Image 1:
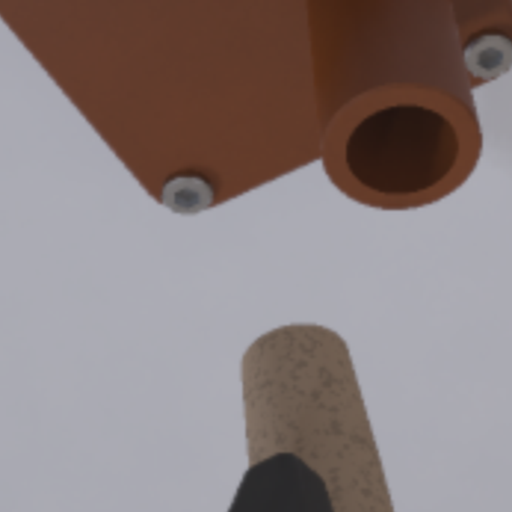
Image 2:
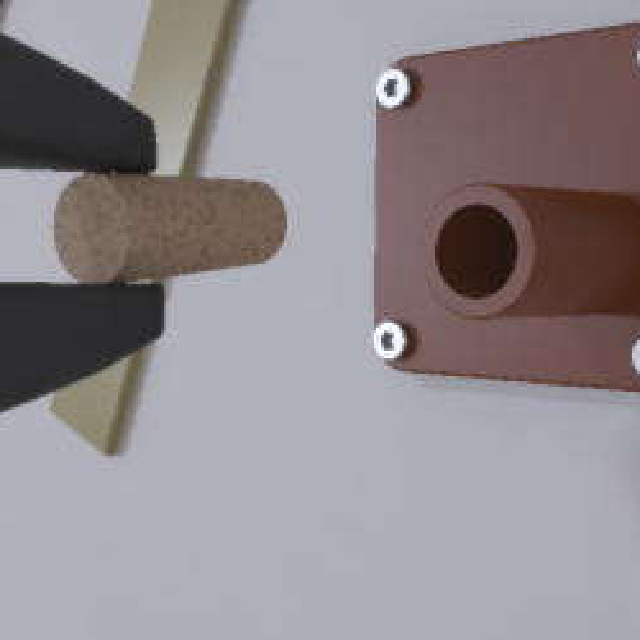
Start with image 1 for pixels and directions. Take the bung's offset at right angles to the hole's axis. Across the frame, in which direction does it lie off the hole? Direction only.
left
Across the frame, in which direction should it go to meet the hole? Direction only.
right
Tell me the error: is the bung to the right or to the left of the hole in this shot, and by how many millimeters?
To the left, 13.6 millimeters
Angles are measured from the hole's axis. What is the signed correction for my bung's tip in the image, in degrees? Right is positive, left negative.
5°
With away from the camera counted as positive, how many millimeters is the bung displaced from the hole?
2.0 mm
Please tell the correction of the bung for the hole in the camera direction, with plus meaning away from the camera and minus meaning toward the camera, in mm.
-2.0 mm
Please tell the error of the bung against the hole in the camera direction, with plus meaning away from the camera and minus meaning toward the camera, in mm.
+2.0 mm
